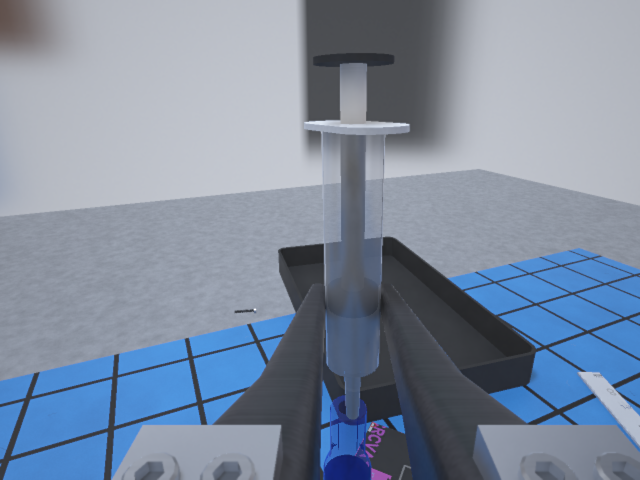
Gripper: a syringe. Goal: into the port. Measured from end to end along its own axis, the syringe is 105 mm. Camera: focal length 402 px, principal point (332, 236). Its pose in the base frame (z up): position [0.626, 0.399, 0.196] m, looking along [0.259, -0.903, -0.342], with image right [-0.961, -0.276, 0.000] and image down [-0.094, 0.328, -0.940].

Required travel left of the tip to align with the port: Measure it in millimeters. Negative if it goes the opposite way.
1.4
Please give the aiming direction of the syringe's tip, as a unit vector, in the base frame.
[-0.02, 0.01, -1.00]
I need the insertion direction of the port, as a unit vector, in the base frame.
[0.00, 0.00, -1.00]
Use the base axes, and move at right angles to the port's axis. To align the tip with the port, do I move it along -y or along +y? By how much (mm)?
-y, 5.1 mm
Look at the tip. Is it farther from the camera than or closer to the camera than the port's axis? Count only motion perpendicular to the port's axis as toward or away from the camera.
Closer
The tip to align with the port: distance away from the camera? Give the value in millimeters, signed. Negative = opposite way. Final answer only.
5.6
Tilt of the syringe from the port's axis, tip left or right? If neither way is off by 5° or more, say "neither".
neither
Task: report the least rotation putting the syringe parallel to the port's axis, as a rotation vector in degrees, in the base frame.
[-1, -1, 0]
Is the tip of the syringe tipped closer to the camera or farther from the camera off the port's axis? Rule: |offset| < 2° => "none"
none
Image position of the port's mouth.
(348, 407)
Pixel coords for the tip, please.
(352, 414)
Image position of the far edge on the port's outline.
(348, 400)
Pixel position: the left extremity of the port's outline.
(338, 406)
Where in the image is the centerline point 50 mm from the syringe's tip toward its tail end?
(352, 271)
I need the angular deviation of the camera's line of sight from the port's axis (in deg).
47.1°
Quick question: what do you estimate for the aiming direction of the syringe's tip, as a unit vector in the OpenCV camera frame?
[0.01, 0.94, 0.33]
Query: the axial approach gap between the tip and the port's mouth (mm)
2.3 mm
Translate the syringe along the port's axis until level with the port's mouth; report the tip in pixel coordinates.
(352, 420)
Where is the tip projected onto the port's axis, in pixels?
(348, 401)
